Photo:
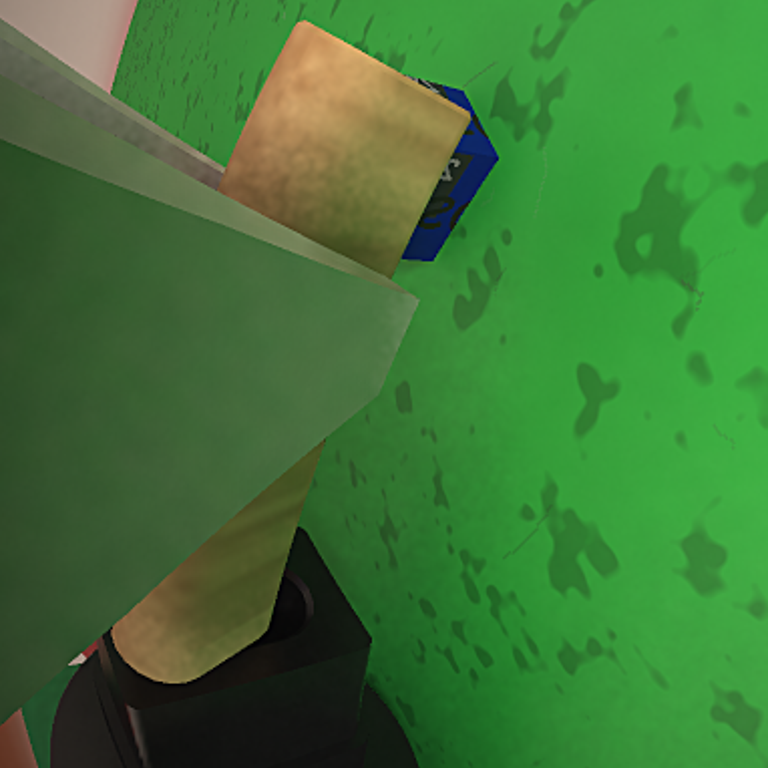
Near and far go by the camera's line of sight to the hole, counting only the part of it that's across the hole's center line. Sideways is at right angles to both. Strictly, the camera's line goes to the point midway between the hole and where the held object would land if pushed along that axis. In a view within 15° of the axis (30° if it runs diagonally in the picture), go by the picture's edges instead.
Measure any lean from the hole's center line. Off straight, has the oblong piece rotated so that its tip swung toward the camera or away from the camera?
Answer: Toward the camera
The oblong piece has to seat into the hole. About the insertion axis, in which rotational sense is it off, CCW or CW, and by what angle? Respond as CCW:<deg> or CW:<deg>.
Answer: CCW:26
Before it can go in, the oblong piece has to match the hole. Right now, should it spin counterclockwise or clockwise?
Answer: clockwise
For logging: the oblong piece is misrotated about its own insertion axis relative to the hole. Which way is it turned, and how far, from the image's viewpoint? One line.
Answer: counterclockwise 26 degrees
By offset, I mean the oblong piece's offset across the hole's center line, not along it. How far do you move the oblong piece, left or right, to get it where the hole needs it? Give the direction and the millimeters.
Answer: 4.4 mm right
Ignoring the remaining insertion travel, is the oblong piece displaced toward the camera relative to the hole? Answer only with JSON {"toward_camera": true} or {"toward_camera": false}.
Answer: {"toward_camera": true}
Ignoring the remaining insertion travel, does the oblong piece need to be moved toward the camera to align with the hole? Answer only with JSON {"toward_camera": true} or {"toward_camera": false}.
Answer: {"toward_camera": false}
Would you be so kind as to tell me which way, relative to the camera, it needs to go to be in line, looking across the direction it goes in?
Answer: Away from the camera
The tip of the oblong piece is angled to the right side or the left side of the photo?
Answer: It is angled to the left side.
